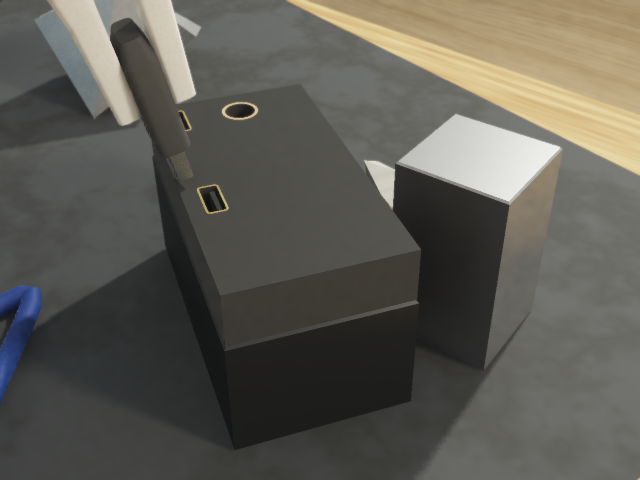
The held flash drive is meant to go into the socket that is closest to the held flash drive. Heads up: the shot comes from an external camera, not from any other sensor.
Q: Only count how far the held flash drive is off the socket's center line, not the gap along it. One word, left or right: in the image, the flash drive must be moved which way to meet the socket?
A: right
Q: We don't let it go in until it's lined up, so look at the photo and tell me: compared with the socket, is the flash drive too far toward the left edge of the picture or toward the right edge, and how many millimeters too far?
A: Toward the left edge, 8.0 mm
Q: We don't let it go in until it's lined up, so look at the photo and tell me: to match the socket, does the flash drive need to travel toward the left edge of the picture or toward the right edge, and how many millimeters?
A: Toward the right edge, 8.0 mm
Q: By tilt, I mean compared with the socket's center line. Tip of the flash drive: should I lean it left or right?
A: Left.
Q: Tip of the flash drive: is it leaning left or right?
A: Right.
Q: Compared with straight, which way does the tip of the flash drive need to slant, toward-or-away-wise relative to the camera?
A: Toward the camera
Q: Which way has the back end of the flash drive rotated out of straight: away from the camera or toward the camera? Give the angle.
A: Toward the camera, 10°
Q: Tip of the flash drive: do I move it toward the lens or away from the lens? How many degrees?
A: Toward the lens, 10°
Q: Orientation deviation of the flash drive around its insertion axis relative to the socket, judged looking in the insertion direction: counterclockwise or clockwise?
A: counterclockwise
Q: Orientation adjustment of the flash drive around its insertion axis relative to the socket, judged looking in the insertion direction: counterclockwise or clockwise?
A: clockwise
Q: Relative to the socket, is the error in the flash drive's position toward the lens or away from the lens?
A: Away from the lens
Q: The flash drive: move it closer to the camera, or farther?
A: Closer
